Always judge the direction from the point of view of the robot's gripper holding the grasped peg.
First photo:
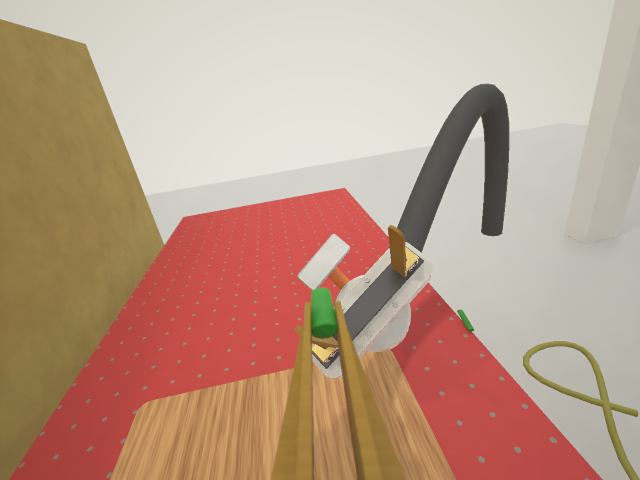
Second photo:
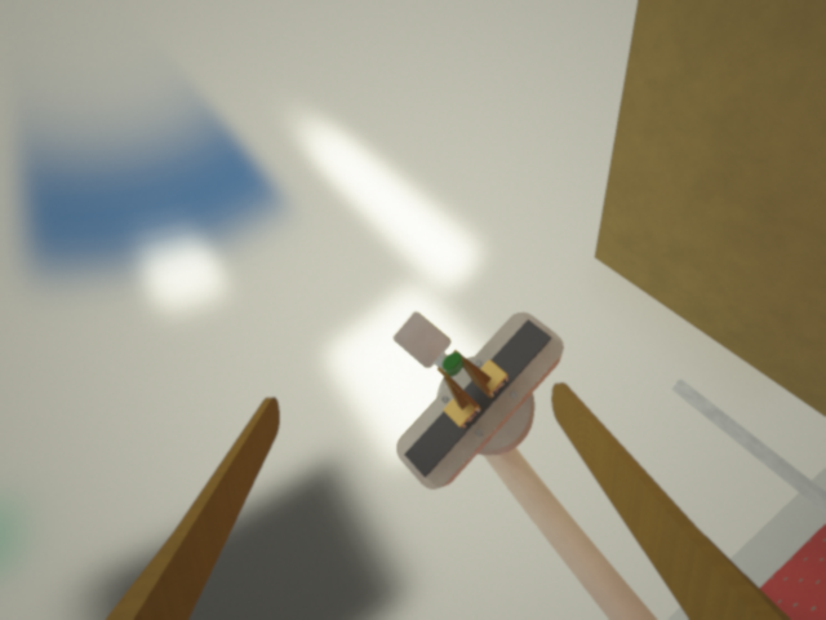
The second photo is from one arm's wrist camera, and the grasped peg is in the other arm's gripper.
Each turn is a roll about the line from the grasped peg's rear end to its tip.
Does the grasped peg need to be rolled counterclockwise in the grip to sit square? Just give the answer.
no
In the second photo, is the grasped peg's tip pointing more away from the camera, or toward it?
toward
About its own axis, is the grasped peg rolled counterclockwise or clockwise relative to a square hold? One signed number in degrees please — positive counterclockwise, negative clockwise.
6
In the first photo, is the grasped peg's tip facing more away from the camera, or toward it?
away
